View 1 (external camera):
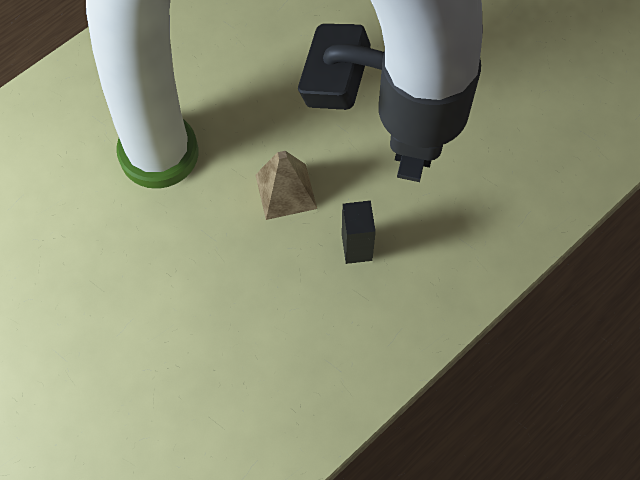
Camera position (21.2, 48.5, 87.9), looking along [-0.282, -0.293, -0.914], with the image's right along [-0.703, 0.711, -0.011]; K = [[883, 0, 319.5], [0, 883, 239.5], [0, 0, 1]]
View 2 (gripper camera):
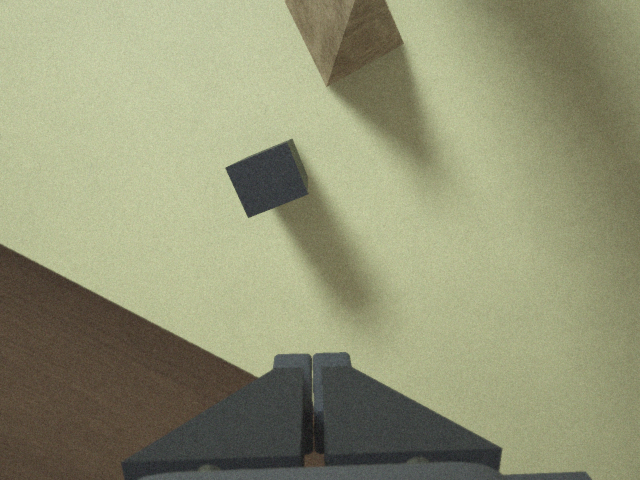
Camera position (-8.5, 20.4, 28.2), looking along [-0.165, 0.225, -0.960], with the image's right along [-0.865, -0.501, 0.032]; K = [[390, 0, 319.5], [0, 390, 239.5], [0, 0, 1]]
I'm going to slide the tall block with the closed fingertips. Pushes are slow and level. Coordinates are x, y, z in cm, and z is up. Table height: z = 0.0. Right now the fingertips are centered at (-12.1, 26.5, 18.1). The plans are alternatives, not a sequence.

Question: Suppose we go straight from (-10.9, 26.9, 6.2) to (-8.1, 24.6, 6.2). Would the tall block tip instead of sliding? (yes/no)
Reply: yes

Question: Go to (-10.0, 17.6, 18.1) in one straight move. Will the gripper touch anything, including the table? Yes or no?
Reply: No

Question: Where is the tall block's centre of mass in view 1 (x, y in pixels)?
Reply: (357, 233)
